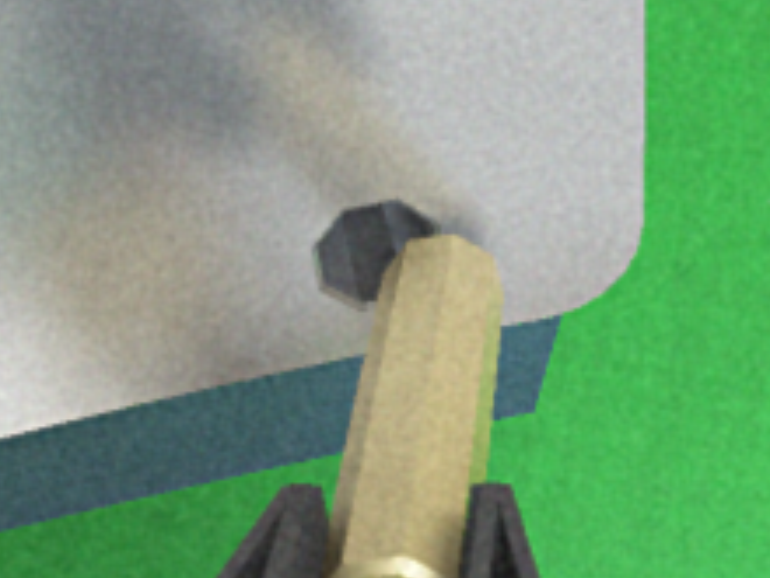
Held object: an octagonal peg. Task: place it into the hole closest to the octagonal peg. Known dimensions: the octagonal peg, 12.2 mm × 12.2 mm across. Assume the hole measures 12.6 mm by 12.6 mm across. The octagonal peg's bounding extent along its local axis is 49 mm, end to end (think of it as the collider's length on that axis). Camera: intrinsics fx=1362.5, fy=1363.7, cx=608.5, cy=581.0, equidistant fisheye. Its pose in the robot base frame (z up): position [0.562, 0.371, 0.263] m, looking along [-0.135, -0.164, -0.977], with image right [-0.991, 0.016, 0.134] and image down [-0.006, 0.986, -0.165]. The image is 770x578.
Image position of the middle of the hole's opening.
(378, 256)
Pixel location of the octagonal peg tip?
(444, 279)
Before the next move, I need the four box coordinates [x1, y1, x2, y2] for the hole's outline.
[318, 205, 437, 305]
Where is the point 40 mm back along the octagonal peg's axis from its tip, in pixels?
(403, 540)
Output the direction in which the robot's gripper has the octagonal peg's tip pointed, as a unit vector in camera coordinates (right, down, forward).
[0.00, -0.73, 0.69]
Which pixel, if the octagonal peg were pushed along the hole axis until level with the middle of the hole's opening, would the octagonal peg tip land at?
(441, 270)
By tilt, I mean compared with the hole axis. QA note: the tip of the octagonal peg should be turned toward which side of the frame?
Left
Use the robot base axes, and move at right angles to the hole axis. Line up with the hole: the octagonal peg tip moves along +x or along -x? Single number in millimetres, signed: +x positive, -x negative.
7
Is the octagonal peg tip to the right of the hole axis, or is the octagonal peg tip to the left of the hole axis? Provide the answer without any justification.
right
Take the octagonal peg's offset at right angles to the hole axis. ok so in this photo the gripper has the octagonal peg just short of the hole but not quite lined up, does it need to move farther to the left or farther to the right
farther to the left
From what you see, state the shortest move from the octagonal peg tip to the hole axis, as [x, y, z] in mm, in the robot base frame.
[6.9, -0.3, 3.0]
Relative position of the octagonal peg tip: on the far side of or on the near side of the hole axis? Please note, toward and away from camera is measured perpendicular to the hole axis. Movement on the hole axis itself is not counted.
far side
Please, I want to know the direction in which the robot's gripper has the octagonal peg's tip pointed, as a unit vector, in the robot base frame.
[-0.09, -0.83, -0.55]
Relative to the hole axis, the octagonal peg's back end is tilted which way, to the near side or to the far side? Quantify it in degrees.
near side, 6°
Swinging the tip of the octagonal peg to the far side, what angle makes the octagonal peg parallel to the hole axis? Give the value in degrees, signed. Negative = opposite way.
-6
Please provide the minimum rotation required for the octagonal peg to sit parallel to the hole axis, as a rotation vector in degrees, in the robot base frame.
[-2, -9, 14]
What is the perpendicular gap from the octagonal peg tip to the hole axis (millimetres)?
7 mm
